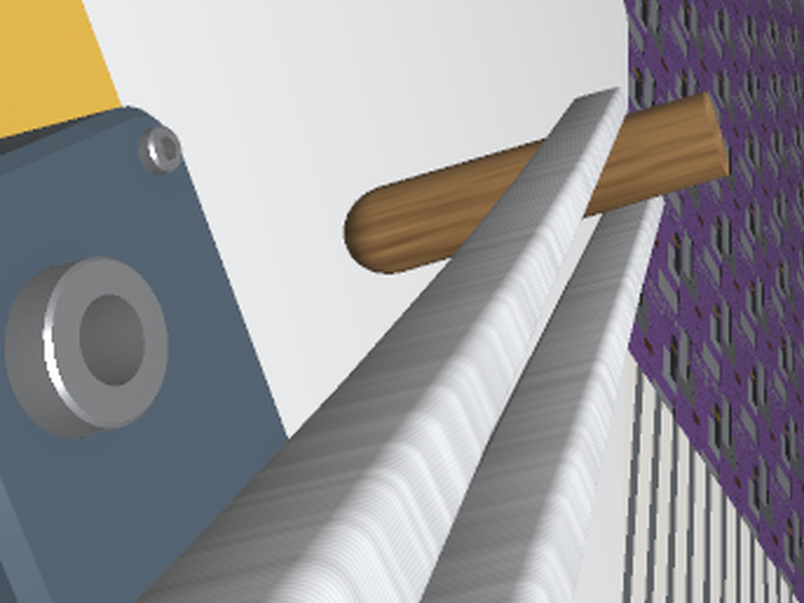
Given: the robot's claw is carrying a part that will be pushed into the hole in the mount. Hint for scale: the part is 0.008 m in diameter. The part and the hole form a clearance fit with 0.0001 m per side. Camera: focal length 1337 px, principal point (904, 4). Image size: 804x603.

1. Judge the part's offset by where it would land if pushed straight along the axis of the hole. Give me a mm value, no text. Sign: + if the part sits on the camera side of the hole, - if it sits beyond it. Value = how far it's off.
-1.7

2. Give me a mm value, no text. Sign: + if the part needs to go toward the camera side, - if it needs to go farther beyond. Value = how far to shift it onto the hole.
1.7

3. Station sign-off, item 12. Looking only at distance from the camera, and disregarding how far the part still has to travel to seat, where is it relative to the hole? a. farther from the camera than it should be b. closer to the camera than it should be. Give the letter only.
a

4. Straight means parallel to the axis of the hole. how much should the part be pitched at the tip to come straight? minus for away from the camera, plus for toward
-8°

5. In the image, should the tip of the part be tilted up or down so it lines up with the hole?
up

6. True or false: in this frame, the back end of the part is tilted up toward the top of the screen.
True

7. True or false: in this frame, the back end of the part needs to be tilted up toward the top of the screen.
False

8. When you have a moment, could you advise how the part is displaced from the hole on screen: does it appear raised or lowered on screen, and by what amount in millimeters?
Raised, 3.4 mm

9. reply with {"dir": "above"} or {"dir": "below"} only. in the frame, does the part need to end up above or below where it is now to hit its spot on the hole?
{"dir": "below"}
